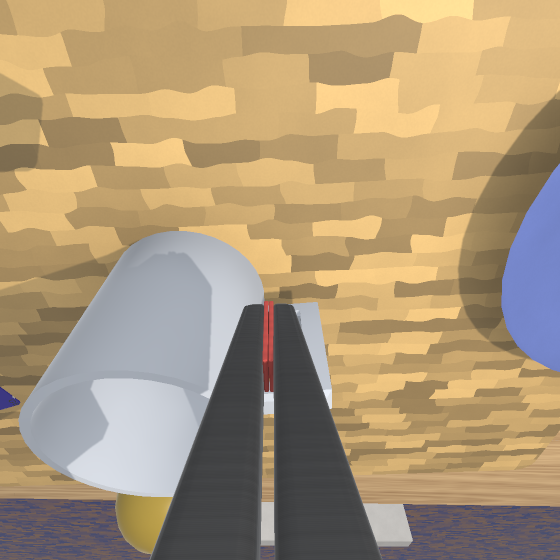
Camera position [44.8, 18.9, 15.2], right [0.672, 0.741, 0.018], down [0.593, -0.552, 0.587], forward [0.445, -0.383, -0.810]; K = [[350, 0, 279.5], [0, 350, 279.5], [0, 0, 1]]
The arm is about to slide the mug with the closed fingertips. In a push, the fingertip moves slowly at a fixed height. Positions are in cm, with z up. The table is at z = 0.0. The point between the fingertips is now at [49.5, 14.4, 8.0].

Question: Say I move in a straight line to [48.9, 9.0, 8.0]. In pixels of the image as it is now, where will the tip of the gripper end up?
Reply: [138, 389]

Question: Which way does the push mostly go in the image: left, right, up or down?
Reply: left

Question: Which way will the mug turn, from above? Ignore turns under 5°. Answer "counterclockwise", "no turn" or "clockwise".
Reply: counterclockwise

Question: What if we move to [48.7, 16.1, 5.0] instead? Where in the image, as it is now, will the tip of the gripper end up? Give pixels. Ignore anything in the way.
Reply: [292, 211]

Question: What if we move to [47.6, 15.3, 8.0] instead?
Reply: [242, 255]

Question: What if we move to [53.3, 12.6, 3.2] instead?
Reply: [298, 311]
